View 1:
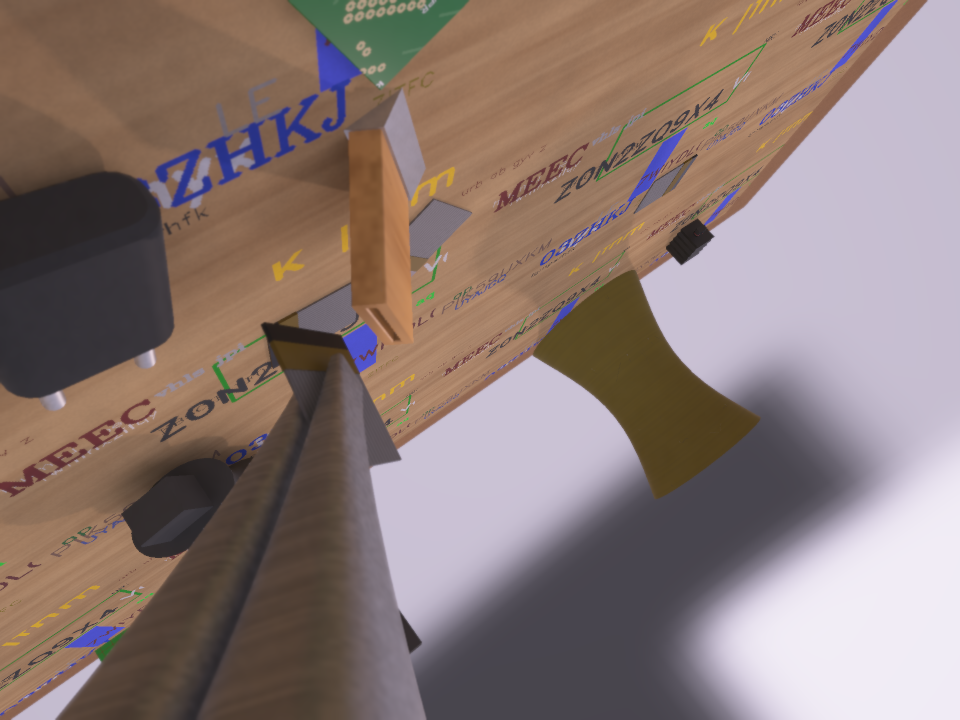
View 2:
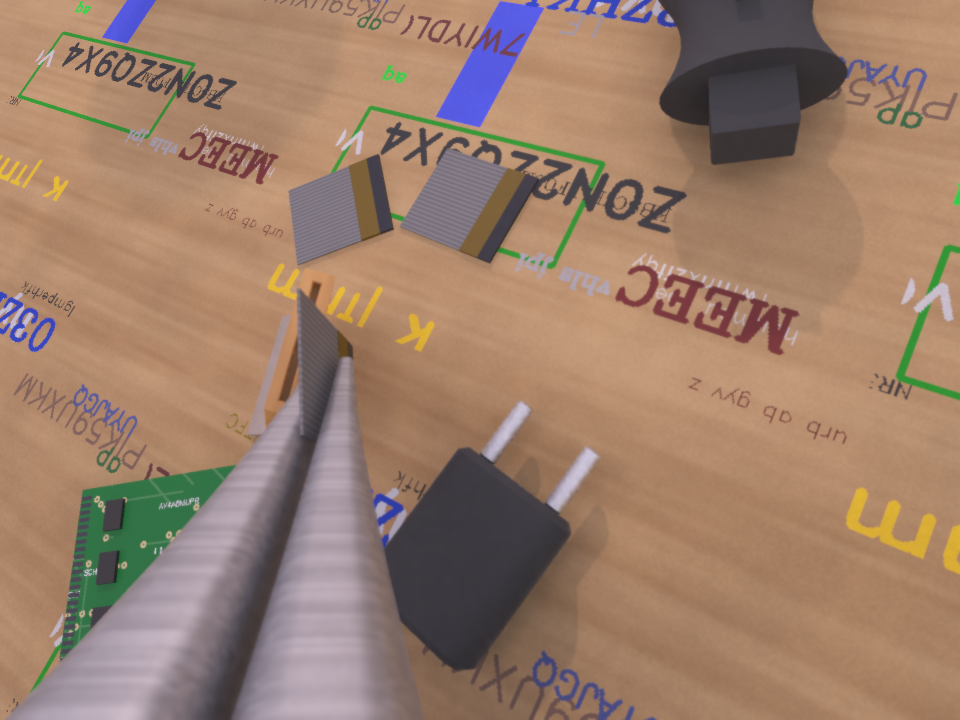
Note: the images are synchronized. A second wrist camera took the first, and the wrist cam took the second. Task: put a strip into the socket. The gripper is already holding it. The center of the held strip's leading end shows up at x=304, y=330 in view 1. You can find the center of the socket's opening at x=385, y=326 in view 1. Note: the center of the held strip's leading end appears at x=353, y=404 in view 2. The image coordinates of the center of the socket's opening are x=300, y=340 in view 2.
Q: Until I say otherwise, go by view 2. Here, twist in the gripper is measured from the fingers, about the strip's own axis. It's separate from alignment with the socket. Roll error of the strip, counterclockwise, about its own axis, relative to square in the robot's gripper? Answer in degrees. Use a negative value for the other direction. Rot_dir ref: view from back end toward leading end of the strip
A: 6
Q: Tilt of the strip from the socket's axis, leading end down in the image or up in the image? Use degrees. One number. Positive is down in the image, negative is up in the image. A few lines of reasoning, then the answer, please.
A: Leading end at x=353, y=404
30 mm back along its center line: x=302, y=360
If it were straight, that would be at x=372, y=376
The difference has a component of 15.1 px up in the image
At about 5.51 px/mm, that's 15.1 / 5.51 = 2.7 mm
Its back end leans asin(2.7 / 30) = 5° that way, so its leading end points down in the image
=> 5
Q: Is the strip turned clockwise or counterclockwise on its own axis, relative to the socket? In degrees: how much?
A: counterclockwise, 17 degrees
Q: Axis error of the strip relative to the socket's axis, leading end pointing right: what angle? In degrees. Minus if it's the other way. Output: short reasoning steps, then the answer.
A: Leading end at x=353, y=404
30 mm back along its center line: x=302, y=360
If it were straight, that would be at x=372, y=376
The difference has a component of 69.6 px left
At about 5.75 px/mm, that's 69.6 / 5.75 = 12.1 mm
Its back end leans asin(12.1 / 30) = 24° that way, so its leading end points right
=> 24
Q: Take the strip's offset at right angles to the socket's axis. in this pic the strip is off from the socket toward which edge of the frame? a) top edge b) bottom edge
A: b
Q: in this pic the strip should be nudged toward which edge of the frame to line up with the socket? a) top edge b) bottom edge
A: a
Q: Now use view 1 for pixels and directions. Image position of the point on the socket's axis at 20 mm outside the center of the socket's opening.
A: x=388, y=417
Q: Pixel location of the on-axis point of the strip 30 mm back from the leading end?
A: x=368, y=461
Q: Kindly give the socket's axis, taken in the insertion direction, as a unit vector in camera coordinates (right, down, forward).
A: [-0.06, -0.98, 0.21]
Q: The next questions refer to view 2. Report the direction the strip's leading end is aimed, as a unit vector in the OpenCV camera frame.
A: [0.13, 0.32, 0.94]
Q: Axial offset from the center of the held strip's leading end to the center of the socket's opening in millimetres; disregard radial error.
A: 2.8 mm
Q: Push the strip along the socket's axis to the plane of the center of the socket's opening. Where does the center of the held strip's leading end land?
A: x=352, y=406
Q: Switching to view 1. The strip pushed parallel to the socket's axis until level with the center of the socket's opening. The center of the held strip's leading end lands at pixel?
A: x=304, y=317
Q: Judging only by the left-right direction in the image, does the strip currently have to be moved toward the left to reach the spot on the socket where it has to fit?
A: No
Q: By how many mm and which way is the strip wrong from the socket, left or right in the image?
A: 16.9 mm left
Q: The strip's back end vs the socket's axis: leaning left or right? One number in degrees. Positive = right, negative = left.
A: 24
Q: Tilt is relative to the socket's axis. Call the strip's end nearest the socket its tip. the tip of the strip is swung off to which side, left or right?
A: left
